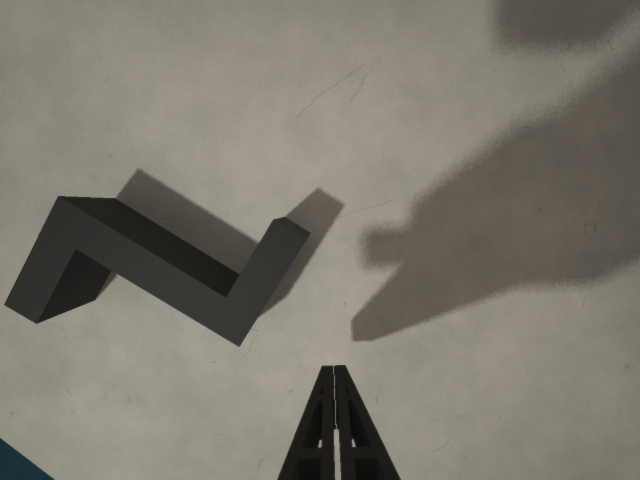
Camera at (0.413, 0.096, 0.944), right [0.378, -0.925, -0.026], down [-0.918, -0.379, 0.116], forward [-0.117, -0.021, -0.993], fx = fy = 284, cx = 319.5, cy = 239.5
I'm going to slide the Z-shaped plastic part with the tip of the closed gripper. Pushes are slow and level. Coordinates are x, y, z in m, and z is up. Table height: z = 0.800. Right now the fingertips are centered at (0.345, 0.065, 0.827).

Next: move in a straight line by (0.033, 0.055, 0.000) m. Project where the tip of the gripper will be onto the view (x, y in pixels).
(244, 262)

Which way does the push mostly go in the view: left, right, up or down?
up

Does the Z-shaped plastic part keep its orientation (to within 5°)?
No.

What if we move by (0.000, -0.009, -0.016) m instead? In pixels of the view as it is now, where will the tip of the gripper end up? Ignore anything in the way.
(350, 364)
